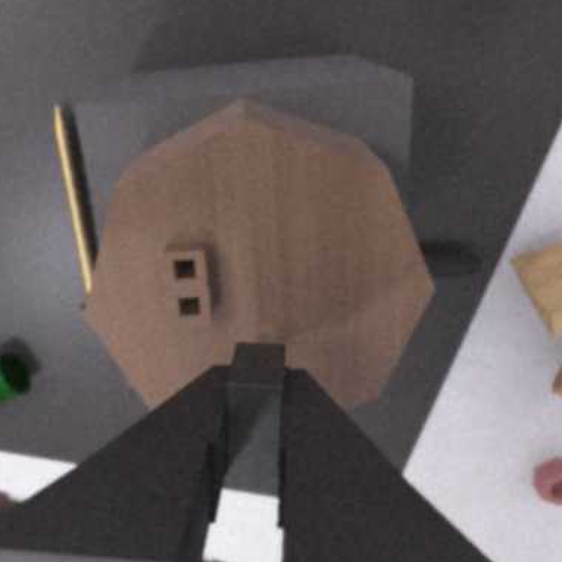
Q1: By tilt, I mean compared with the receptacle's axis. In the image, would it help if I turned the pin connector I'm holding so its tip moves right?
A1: No

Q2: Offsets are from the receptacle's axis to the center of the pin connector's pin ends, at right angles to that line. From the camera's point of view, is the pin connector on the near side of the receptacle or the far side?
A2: The far side.

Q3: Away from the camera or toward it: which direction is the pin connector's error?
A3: Away from the camera.

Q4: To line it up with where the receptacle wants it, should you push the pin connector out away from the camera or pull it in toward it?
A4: Pull in

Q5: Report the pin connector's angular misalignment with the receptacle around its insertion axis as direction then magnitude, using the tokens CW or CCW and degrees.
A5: CW 5

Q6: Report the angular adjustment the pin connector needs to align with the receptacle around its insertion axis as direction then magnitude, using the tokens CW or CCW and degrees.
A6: CCW 5

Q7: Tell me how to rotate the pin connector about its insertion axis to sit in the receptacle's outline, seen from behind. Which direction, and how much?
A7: Counterclockwise, 5 degrees

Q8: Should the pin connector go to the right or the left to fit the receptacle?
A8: It should go to the left.

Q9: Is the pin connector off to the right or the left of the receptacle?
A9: It's off to the right.

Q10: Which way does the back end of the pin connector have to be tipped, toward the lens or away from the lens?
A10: Away from the lens

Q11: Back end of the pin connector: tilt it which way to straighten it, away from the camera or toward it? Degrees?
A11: Away from the camera, 6°
